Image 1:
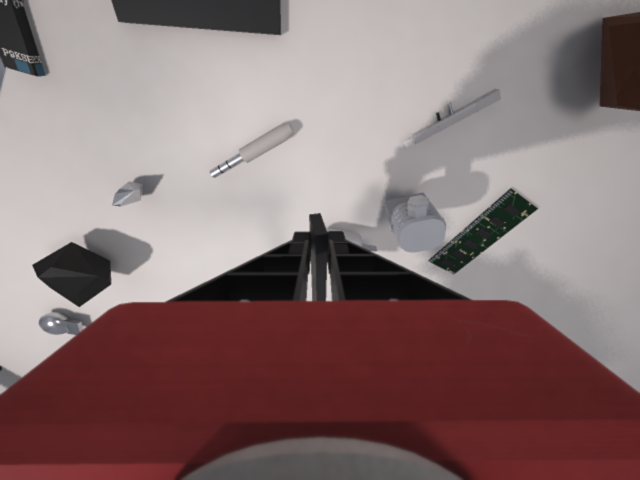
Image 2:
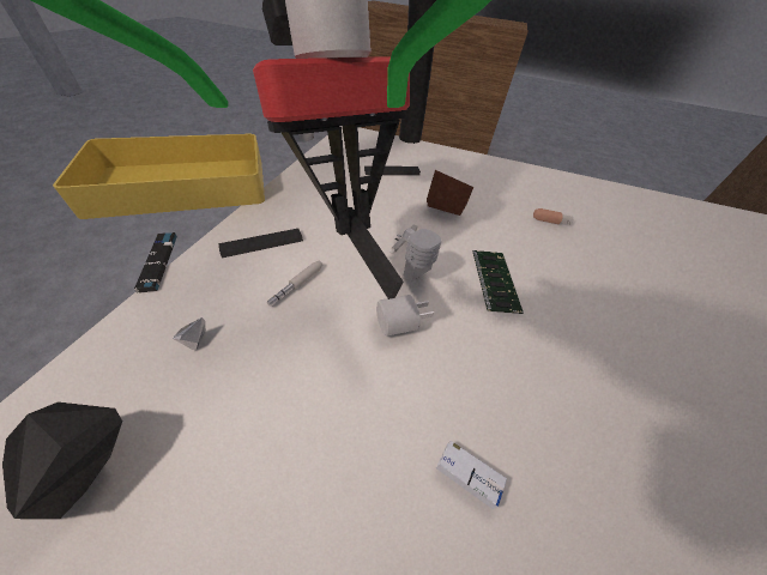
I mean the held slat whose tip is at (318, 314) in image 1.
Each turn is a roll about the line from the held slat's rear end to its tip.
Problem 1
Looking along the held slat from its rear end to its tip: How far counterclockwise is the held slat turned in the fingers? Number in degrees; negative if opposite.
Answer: 11
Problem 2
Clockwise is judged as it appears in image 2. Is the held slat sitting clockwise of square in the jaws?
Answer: yes
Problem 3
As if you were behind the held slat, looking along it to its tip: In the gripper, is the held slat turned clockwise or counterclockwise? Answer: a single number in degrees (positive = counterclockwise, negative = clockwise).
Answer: 11
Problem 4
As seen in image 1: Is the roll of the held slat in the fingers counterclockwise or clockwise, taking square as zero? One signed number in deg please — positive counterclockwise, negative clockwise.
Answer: 11
